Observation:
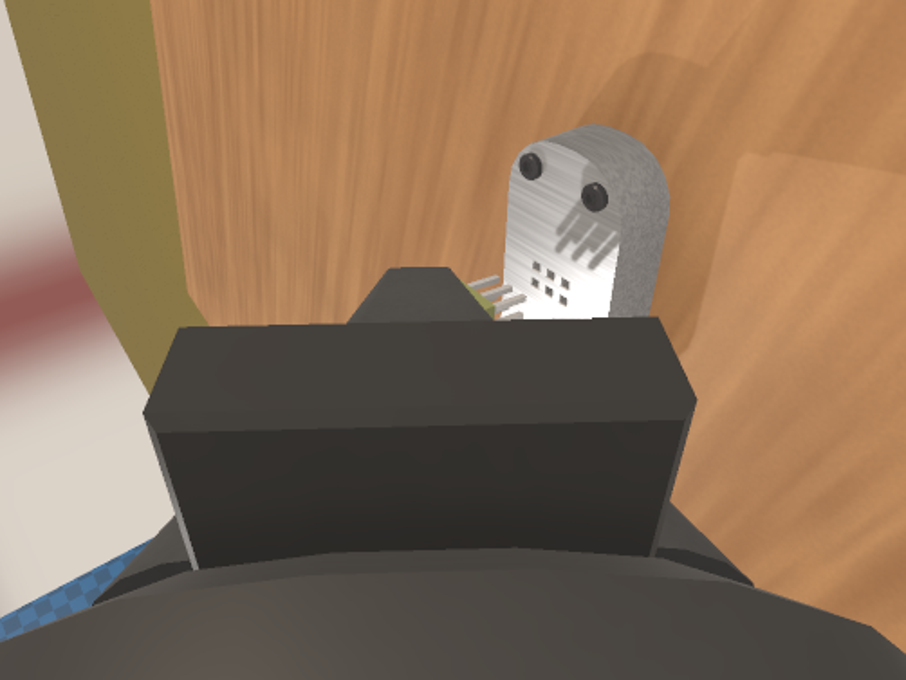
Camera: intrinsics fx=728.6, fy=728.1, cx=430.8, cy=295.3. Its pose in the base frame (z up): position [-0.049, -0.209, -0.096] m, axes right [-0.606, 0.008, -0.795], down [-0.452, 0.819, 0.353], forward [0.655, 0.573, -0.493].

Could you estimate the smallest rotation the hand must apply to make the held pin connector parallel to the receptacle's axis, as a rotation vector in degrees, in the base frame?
[-5, -2, 0]
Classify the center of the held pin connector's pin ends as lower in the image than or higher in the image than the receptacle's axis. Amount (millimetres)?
Higher, 1.0 mm
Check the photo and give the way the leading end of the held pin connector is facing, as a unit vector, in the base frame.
[-0.04, 0.09, -1.00]
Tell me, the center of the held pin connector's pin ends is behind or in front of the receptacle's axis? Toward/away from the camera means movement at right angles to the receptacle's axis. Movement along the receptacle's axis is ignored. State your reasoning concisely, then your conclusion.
Leading end at [509, 296], receptacle at [549, 283]
Gap along the axis ≈ 8.1 mm
Pushed straight in, it lands at [543, 280]
Its miss has a component of 4.1 px away from the viewer
Scale that way ≈ 3.54 px/mm
Offset = 4.1 / 3.54 = 1.2 mm
Final answer: Behind
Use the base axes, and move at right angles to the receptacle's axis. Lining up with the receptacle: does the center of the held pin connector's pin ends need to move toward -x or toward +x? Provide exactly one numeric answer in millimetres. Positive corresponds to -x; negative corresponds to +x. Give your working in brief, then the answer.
Move toward the bottom of the picture ≈ 1.0 mm, along [-0.70, 0.71, 0.00]
Move away from the viewer ≈ -1.2 mm, along [0.71, 0.70, 0.00]
x: 1.0 × -0.7 + -1.2 × 0.71 = -1.6 mm
Final answer: +1.6
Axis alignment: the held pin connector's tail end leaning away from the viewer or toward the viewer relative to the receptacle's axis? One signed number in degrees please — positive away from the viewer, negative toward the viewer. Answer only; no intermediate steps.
-2
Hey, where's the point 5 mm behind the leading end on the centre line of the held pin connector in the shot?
[486, 304]
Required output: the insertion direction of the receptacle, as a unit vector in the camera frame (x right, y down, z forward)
[0.80, -0.35, 0.49]
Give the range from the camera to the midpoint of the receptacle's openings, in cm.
13.0 cm
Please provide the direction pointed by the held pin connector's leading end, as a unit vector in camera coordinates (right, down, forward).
[0.82, -0.26, 0.52]
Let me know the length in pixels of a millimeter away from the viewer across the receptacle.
3.6
